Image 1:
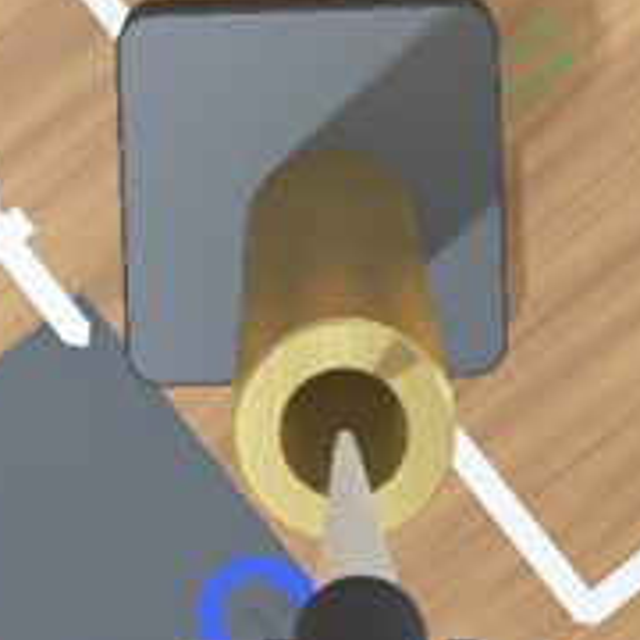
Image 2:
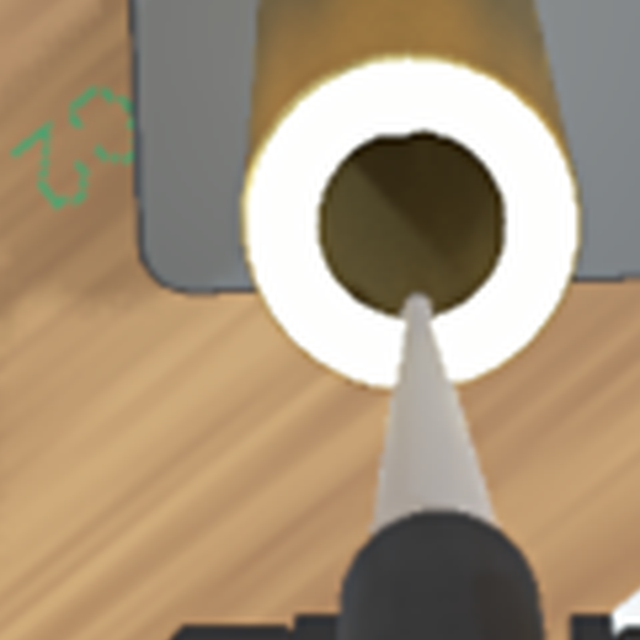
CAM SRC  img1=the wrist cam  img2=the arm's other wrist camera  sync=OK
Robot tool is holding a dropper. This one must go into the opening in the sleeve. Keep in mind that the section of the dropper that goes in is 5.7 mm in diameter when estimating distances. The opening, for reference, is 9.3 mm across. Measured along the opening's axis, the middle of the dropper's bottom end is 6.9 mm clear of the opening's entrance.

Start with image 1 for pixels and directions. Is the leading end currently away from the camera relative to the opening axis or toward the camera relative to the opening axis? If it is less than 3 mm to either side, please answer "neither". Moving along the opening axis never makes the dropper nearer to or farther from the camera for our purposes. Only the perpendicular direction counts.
neither
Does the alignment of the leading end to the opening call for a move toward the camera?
No
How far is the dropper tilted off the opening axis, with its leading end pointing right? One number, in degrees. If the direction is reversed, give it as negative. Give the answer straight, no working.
0
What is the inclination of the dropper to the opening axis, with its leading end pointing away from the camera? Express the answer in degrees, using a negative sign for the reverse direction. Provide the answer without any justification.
0
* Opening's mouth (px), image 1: (344, 433)
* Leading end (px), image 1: (345, 439)
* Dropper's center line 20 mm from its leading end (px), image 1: (353, 545)
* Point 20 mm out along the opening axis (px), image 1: (351, 534)
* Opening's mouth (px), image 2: (412, 224)
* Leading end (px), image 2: (417, 308)
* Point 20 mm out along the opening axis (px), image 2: (422, 365)
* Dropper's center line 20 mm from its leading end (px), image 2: (428, 466)
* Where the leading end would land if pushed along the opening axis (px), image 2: (413, 262)
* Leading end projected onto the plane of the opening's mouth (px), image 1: (343, 407)
